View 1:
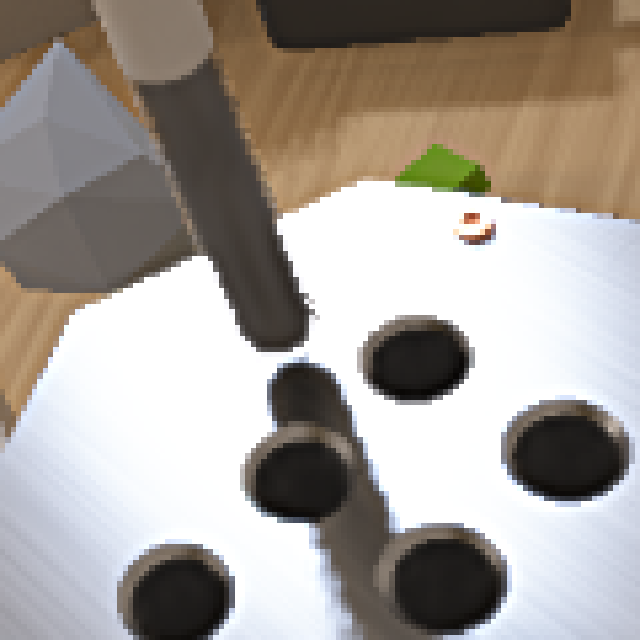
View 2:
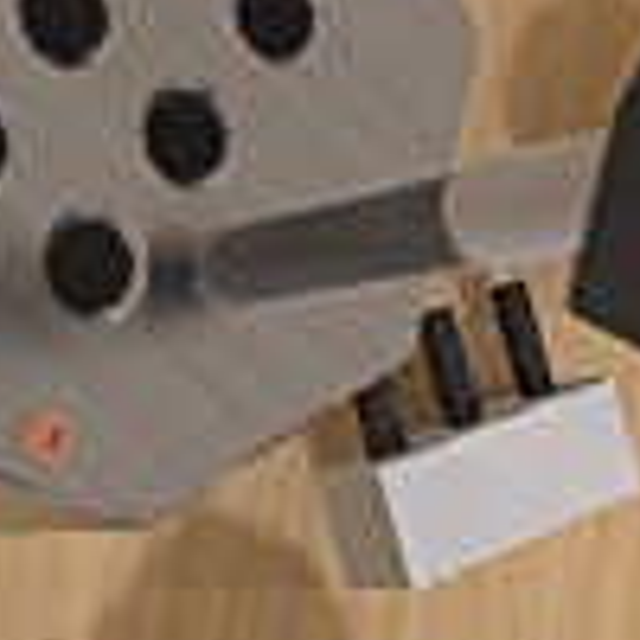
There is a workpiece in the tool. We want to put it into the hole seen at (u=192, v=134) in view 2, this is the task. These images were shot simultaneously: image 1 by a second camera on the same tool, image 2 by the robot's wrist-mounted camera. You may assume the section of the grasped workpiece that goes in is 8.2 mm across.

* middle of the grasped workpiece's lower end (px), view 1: (279, 334)
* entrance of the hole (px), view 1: (298, 473)
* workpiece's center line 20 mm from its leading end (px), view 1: (222, 190)
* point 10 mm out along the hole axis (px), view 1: (268, 403)
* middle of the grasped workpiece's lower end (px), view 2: (229, 269)
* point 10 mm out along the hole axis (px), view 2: (249, 116)
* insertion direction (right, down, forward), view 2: [-0.53, 0.16, 0.83]
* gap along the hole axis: 3.7 mm
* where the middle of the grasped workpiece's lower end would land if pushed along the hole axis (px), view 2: (208, 273)
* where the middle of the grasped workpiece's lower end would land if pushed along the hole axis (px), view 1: (289, 359)
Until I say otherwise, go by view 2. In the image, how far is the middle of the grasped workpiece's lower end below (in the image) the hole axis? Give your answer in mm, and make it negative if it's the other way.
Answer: 12.7
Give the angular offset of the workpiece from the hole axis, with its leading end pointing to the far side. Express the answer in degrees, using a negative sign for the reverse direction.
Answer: 0
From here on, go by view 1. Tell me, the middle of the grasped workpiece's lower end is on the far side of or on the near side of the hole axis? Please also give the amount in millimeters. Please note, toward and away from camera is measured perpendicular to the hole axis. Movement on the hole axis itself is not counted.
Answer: 12.4 mm to the far side
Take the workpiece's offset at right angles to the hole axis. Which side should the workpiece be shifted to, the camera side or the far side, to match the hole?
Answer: The camera side, 12.4 mm.
